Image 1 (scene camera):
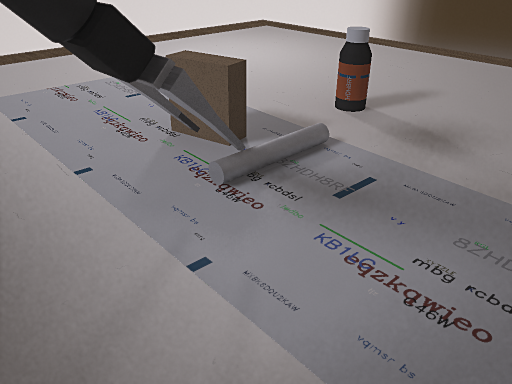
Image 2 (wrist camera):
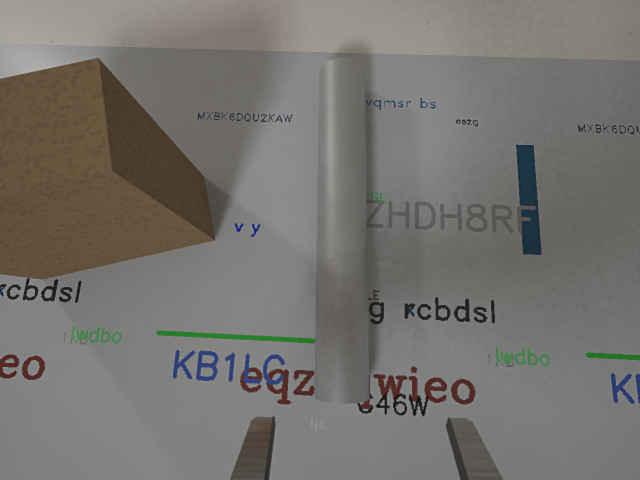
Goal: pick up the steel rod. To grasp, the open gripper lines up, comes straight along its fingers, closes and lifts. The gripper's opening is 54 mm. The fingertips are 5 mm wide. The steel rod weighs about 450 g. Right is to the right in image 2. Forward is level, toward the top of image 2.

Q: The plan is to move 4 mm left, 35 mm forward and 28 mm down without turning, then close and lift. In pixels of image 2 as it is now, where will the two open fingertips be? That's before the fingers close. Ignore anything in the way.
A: (276, 309) and (408, 309)

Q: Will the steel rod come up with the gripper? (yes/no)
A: no
